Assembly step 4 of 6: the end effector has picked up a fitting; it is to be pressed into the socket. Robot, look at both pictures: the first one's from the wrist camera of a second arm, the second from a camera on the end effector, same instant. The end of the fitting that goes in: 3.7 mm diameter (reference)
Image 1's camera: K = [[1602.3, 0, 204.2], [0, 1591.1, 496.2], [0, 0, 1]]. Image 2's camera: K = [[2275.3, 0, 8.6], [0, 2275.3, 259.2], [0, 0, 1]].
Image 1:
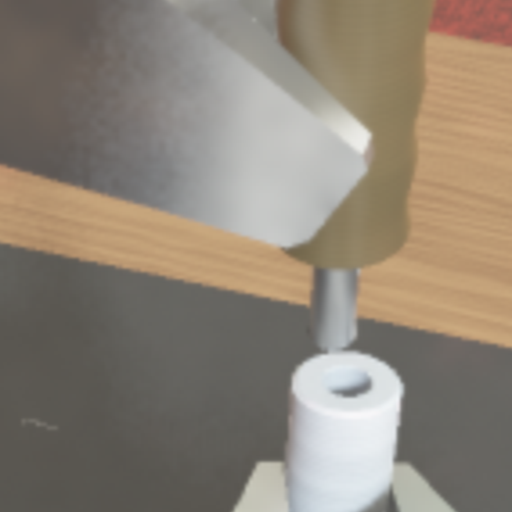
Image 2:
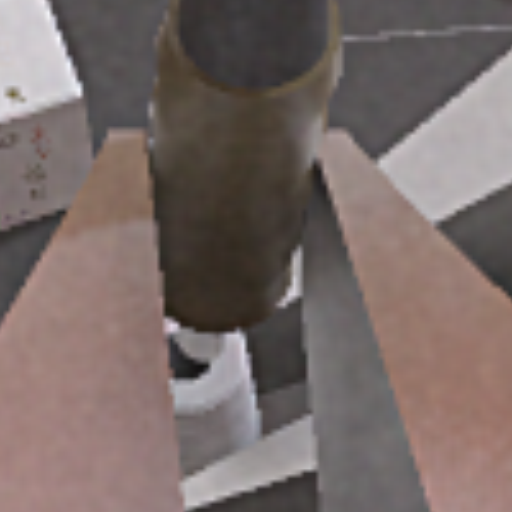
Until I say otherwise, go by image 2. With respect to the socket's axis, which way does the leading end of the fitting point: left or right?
left
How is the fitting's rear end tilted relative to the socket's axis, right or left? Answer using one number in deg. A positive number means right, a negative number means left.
9
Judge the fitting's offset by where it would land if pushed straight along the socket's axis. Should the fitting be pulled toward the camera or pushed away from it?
pushed
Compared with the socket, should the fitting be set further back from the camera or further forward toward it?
Further back
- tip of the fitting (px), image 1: (331,335)
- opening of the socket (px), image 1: (347,381)
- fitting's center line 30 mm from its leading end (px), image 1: (352,14)
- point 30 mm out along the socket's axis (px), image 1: (378,48)
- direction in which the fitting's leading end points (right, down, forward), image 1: [0.01, 0.65, 0.76]
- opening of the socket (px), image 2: (184,355)
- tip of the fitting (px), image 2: (202,338)
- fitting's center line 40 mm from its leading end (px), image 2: (251,35)
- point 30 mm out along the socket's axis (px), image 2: (138,164)
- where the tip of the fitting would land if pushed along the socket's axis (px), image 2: (208,369)
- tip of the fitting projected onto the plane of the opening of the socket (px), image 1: (327,390)
